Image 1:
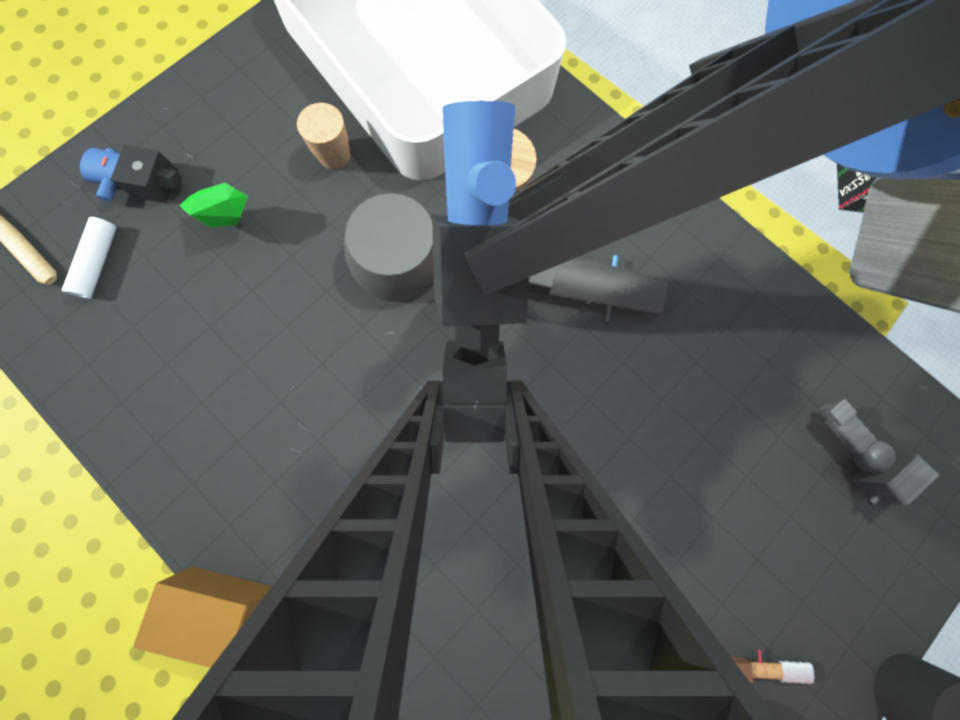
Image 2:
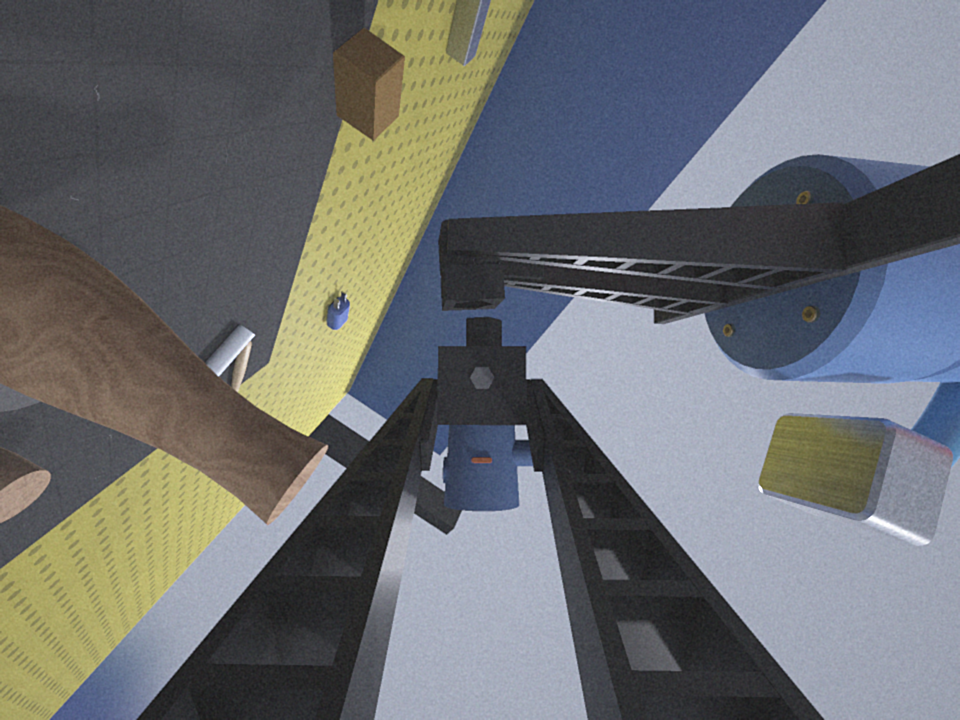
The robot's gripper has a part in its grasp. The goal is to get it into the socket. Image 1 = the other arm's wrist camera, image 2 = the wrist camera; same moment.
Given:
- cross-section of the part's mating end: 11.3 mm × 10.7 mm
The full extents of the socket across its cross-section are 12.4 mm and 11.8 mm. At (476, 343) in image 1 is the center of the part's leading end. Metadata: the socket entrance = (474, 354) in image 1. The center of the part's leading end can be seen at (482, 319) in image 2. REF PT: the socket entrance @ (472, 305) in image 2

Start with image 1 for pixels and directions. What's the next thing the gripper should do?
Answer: Tilt the part's back end 4 degrees closer to the camera, pivoting on its leading end. Turn it 9 degrees clockwise, as seen from its back end. Shift the part 2.8 mm farther from the camera. Then push it straight in.
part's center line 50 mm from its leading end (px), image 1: (478, 129)
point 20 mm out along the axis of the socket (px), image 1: (474, 283)
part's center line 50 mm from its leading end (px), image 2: (481, 490)
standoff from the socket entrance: 4.6 mm
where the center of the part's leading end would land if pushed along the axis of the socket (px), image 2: (481, 304)
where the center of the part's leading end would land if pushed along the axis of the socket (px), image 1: (476, 359)
